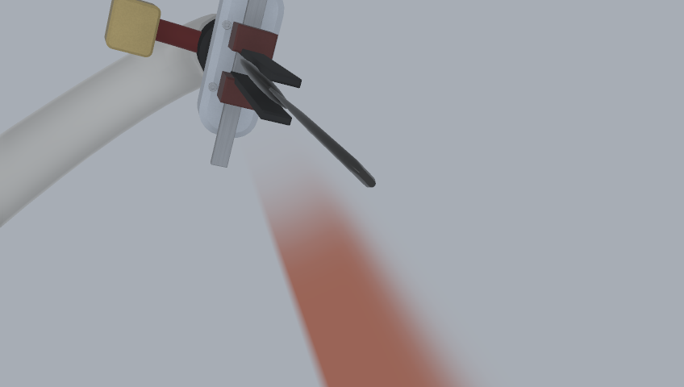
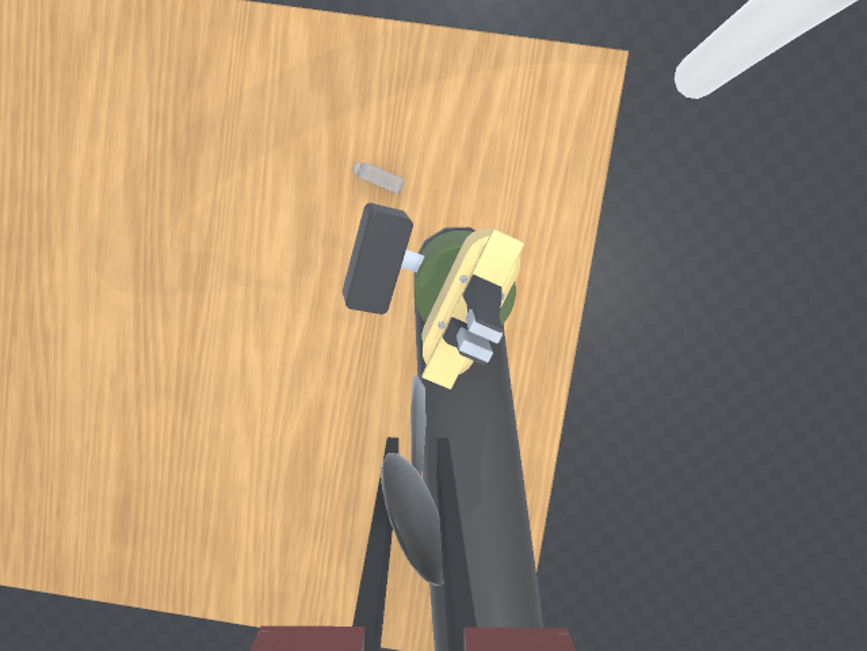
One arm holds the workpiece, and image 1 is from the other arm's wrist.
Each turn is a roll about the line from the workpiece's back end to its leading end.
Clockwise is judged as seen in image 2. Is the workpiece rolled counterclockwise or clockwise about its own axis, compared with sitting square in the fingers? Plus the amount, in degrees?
counterclockwise, 31.8°
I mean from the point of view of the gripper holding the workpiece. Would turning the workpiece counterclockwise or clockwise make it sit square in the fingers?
clockwise
